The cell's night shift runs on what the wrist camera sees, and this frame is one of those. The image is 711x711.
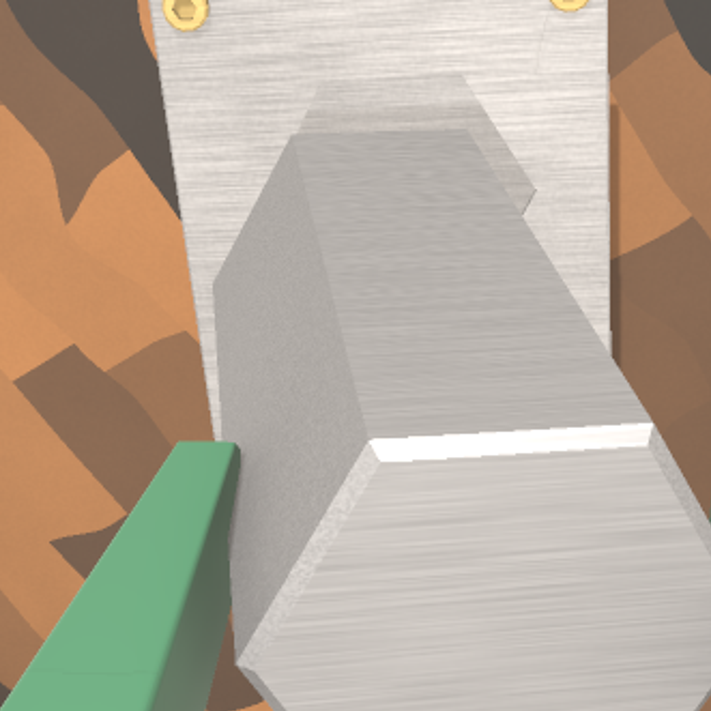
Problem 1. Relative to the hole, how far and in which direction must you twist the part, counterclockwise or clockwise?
Twist it 4° counterclockwise.
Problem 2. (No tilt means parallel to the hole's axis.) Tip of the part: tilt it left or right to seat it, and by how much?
Right by 10°
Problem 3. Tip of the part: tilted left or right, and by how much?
Left by 10°
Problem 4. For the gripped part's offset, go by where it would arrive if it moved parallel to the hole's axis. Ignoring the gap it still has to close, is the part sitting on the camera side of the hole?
Yes
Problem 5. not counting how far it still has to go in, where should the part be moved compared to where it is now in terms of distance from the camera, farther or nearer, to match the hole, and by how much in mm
farther, 6 mm
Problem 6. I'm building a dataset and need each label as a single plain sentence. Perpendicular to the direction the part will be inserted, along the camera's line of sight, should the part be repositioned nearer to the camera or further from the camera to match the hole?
It should be repositioned further from the camera.
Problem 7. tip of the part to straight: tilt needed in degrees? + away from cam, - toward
-3°
